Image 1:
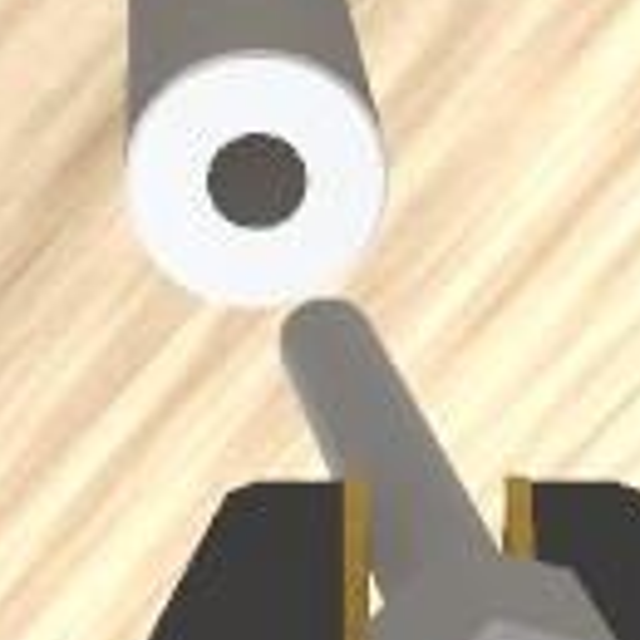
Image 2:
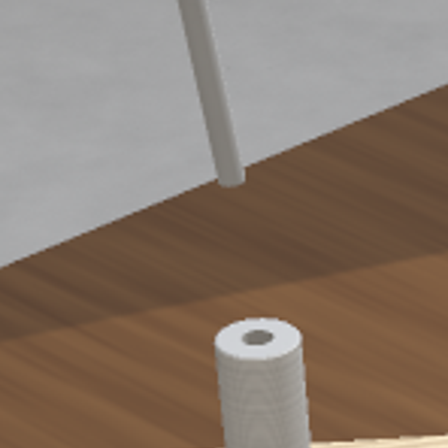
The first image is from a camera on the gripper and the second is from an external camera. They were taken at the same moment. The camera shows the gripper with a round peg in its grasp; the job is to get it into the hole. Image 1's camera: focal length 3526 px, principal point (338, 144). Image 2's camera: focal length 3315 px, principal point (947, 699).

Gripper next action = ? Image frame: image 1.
Tilt the round peg's rear end 3° to the left and 5° toward the bottom of the picture, pivoting on its leading end. Shift the round peg 3 mm to the left. Then push it straight in.
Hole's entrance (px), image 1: (257, 181)
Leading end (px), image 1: (326, 344)
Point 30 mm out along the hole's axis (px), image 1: (274, 333)
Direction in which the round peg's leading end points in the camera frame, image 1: [-0.10, -0.15, 0.98]
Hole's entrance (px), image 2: (257, 337)
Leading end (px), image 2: (232, 180)
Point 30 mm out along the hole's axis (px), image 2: (242, 188)
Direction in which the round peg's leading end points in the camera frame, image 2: [0.06, 0.79, 0.61]
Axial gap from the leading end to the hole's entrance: 31 mm
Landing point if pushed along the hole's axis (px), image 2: (247, 333)
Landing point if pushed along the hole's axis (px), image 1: (301, 187)

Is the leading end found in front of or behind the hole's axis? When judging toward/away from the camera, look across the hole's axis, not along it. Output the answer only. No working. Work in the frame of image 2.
Behind

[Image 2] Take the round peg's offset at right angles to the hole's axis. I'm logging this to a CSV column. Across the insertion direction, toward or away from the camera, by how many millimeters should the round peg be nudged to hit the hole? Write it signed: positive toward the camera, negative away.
2

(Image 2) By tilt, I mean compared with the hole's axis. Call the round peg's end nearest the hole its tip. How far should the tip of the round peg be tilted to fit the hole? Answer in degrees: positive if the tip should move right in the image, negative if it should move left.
-6°
